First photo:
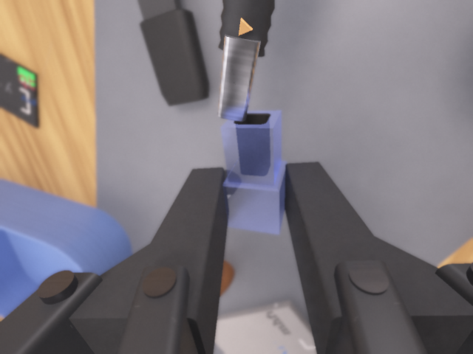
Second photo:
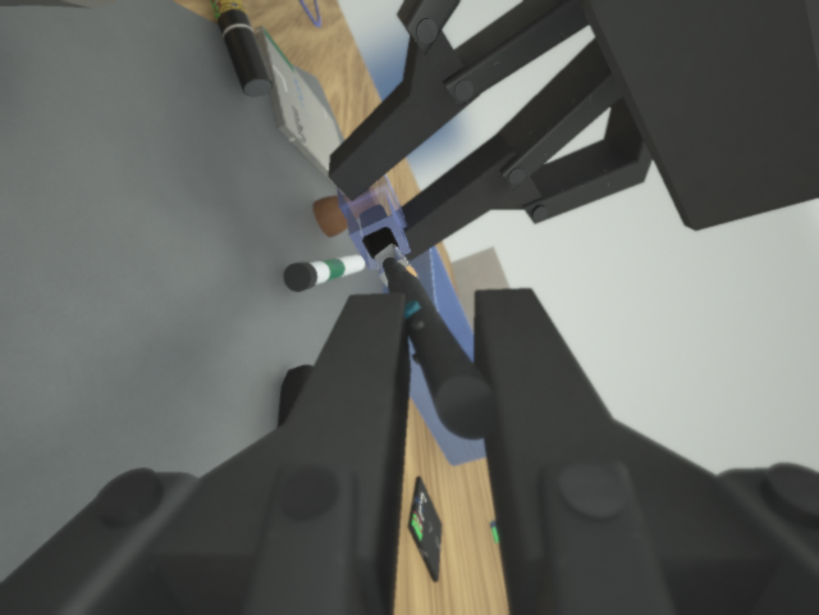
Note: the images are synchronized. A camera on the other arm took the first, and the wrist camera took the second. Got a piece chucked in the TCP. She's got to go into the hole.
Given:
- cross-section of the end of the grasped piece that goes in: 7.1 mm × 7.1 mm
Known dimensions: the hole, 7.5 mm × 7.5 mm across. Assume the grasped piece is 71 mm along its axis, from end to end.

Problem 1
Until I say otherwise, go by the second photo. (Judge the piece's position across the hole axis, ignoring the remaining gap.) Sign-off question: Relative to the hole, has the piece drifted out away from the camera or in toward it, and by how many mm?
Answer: Out away from the camera, 4.7 mm
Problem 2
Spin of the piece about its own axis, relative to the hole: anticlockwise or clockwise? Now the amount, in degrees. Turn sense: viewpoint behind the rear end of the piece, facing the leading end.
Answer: 11° anticlockwise
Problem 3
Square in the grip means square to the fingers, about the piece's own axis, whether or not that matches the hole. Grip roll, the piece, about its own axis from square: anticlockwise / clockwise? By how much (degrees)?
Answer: 33° anticlockwise
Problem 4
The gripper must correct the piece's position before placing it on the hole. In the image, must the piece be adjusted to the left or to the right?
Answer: To the left
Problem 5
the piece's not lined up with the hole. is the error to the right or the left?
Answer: to the right
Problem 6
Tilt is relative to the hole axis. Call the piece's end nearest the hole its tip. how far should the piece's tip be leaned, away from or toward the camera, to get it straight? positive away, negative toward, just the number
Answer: -18°
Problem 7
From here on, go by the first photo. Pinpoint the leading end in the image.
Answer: (232, 113)
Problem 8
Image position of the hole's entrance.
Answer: (252, 118)
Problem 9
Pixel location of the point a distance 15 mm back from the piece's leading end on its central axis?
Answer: (241, 48)
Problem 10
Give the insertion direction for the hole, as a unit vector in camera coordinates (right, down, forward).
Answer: [0.10, 0.84, 0.53]
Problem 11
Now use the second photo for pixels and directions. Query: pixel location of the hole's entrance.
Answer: (380, 243)
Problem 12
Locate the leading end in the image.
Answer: (390, 260)
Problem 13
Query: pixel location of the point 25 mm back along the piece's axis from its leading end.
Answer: (405, 287)
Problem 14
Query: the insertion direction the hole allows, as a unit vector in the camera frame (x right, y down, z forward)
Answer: [-0.17, -0.62, 0.77]
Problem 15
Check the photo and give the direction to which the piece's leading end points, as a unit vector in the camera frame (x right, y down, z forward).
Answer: [-0.17, -0.34, 0.92]
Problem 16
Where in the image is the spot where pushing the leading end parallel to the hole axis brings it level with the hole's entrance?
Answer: (389, 257)
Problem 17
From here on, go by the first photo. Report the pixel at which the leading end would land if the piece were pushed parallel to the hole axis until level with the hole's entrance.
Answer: (233, 118)
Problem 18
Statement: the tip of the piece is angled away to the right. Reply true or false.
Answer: false
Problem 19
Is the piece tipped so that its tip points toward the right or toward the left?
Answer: Its tip points toward the left.
